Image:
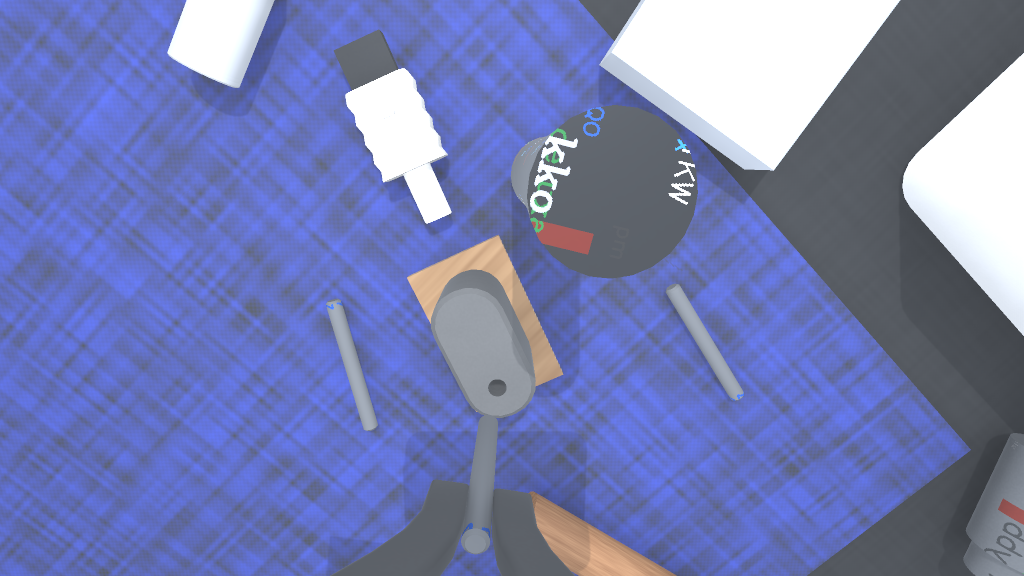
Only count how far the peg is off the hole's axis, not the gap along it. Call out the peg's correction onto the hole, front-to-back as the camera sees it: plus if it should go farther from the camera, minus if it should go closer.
-2.2 mm
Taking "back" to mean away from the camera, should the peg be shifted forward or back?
forward
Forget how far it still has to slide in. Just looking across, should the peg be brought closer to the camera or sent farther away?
closer
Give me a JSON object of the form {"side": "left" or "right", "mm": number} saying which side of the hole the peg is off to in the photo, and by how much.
{"side": "left", "mm": 2.1}
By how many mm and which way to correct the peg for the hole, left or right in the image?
2.1 mm right
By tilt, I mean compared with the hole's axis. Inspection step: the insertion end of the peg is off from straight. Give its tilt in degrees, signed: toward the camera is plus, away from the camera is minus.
-2°
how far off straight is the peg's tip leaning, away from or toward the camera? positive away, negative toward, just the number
+2°
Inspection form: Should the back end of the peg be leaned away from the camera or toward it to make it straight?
The back end should be leaned 2° away from the camera.
